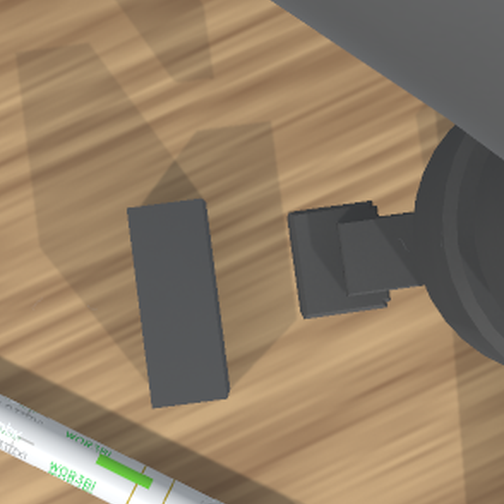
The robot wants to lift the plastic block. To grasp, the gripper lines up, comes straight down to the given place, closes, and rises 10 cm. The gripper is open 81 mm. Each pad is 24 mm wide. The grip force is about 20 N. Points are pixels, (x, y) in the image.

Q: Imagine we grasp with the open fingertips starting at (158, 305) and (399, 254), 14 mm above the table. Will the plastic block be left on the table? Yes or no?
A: Yes
